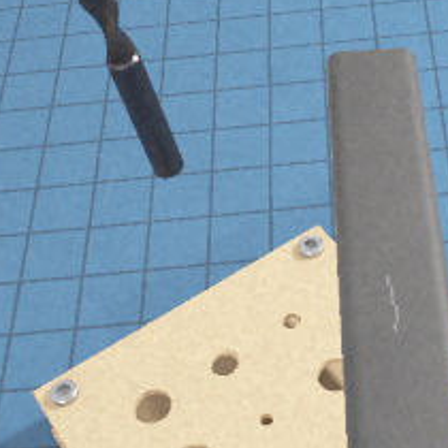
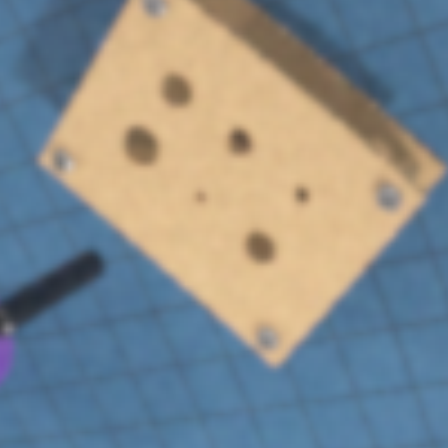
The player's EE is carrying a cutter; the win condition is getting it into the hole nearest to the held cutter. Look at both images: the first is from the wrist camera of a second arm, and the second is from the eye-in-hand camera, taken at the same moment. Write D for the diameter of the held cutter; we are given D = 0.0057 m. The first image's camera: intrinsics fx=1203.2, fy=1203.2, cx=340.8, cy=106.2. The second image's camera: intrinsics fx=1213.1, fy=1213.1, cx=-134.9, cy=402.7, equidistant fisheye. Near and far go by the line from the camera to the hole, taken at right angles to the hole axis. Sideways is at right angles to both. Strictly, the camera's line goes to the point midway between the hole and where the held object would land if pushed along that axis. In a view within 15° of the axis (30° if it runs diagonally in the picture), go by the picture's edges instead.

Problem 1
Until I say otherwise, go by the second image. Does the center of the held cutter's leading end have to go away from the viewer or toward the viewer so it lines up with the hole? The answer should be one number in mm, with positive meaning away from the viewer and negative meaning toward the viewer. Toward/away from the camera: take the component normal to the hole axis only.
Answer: 0.0
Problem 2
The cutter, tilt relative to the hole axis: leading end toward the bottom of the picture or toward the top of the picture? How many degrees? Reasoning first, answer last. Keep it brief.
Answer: Leading end at (94, 262)
20 mm back along its center line: (26, 304)
If it were straight, that would be at (33, 313)
The difference has a component of 11.1 px toward the top of the picture
At about 6.05 px/mm, that's 11.1 / 6.05 = 1.8 mm
Its tail end leans asin(1.8 / 20) = 5° that way, so its leading end points toward the bottom of the picture
Answer: 5° down
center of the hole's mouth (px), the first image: (223, 362)
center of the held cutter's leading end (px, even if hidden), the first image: (169, 168)
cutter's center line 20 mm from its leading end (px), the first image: (137, 92)
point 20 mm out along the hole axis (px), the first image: (208, 307)
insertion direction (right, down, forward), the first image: [0.09, 0.71, 0.70]
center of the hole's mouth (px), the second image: (238, 142)
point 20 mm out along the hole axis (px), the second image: (198, 175)
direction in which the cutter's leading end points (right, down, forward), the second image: [0.69, -0.42, 0.59]
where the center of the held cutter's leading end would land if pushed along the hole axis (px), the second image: (238, 142)
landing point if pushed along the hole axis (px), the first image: (223, 362)
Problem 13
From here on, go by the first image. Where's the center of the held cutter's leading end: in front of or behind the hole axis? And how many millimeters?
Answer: 0.0 mm
